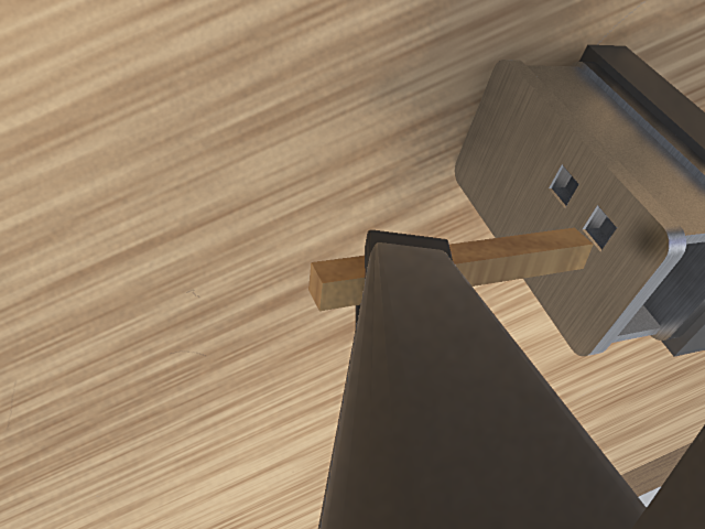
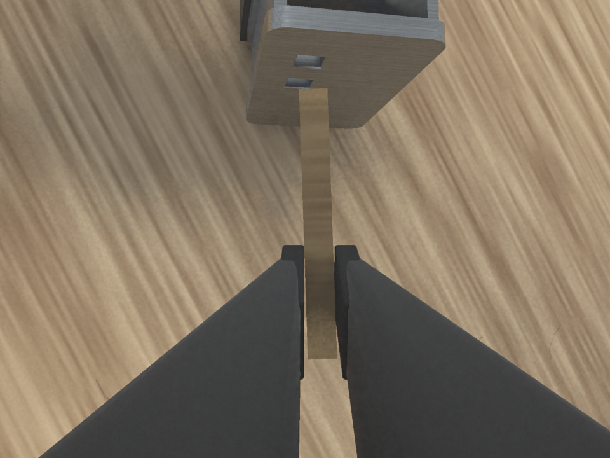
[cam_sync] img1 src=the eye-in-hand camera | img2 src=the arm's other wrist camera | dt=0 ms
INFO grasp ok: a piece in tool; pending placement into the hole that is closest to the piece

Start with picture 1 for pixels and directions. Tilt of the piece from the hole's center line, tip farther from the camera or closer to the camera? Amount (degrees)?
Closer, 1°
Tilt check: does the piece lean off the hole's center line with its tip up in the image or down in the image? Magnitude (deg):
Up, 1°
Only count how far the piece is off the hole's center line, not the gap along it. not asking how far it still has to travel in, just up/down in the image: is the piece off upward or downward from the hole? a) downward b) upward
a
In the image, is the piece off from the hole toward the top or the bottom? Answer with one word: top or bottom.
bottom
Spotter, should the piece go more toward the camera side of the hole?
No
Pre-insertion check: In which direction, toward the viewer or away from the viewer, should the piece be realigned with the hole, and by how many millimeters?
Away from the viewer, 3.9 mm
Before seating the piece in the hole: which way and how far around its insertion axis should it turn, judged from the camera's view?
clockwise 10°
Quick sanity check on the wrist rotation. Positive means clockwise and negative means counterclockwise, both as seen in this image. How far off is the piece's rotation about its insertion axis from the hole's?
-10°
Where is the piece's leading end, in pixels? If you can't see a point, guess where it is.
[578, 248]
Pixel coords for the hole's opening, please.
[599, 228]
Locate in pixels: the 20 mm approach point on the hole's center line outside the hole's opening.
[534, 235]
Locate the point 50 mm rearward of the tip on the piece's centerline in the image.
[387, 276]
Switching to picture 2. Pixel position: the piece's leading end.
[312, 93]
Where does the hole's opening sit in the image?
[309, 62]
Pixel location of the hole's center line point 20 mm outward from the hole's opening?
[309, 135]
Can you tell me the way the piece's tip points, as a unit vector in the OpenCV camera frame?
[-0.03, -1.00, 0.07]
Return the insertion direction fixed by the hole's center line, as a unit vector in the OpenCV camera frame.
[0.00, -1.00, 0.07]
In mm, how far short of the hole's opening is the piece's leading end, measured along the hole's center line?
10.5 mm
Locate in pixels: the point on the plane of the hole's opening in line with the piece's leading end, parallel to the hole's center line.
[312, 53]
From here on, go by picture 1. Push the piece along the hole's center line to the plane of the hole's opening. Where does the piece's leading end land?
[612, 244]
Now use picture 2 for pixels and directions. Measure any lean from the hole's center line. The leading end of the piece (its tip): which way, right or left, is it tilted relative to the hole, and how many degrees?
Left, 2°
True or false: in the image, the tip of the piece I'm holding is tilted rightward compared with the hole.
False
